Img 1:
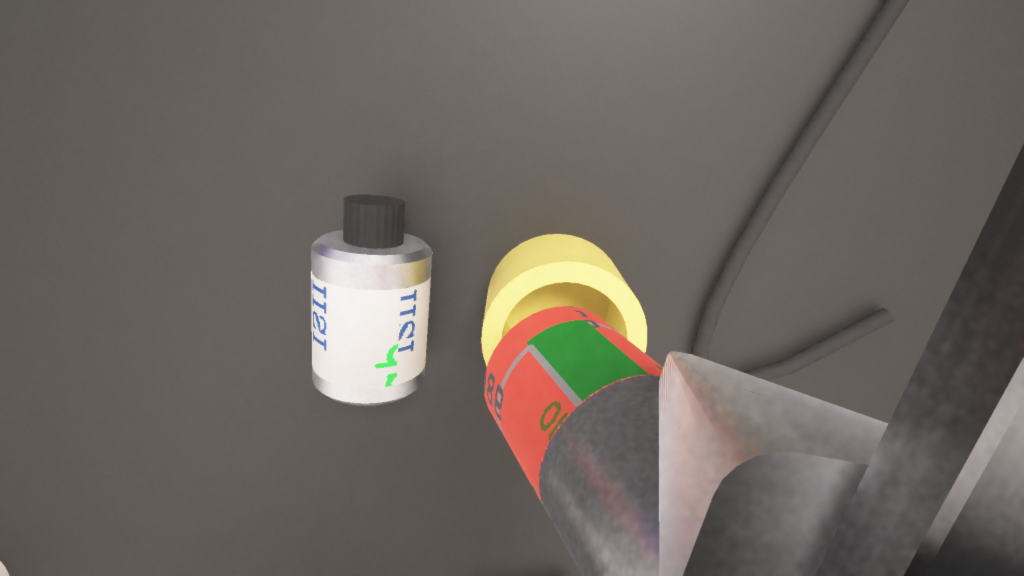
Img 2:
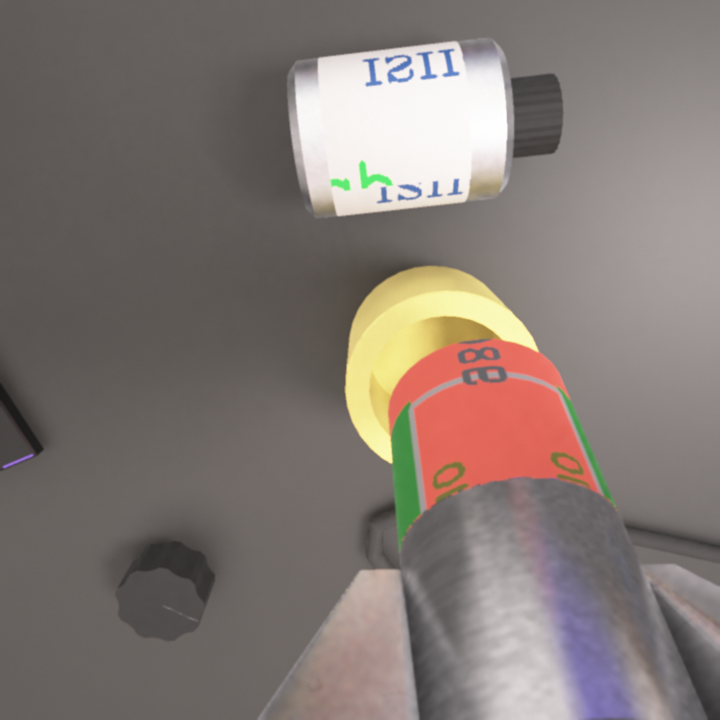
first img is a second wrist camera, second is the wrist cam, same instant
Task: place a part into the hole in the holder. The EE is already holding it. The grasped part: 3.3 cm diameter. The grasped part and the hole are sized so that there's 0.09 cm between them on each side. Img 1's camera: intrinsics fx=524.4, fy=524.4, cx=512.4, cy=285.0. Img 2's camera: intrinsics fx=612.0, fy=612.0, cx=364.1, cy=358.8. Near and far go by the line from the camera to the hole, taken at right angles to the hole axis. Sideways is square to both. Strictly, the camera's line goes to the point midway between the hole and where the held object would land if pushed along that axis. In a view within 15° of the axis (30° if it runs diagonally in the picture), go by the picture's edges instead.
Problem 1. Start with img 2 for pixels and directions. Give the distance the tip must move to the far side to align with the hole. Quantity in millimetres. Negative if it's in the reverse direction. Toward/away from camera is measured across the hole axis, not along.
4.4
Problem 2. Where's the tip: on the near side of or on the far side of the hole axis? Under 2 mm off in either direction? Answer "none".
near side
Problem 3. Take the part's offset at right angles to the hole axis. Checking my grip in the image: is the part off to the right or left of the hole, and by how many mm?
Right, 4.5 mm
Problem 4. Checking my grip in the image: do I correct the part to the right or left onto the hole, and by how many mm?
Left, 4.5 mm
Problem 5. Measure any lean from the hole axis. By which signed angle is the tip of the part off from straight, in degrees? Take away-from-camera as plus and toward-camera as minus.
-20°
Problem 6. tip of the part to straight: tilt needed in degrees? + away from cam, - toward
+20°
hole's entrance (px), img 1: (564,342)
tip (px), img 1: (552,372)
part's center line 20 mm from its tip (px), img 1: (595,422)
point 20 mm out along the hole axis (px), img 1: (572,376)
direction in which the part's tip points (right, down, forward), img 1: [-0.34, -0.34, 0.88]
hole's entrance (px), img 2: (444,388)
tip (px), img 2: (475,407)
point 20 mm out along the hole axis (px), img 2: (456,424)
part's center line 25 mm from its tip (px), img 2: (501,516)
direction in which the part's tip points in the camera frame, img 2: [-0.03, -0.62, 0.78]
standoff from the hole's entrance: 25.1 mm
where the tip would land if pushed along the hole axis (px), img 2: (456,365)
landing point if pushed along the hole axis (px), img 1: (546,329)
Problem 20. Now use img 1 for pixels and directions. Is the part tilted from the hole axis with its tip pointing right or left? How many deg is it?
19° left
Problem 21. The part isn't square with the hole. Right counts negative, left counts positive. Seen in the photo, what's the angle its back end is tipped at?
-19°
